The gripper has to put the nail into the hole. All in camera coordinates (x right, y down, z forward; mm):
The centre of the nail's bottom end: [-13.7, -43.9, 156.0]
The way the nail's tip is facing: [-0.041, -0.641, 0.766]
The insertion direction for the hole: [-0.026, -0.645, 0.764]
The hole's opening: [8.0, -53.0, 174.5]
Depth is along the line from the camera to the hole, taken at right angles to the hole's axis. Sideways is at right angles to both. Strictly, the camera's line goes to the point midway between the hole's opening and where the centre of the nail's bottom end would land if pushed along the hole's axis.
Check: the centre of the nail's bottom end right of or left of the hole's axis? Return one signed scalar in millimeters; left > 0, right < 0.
+22.1
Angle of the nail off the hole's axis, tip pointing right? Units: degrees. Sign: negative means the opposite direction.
-1
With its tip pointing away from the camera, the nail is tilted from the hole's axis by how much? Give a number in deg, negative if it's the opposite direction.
0
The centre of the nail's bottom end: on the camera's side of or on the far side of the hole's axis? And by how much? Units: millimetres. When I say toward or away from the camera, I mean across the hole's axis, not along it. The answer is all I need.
Camera's side, 5.4 mm
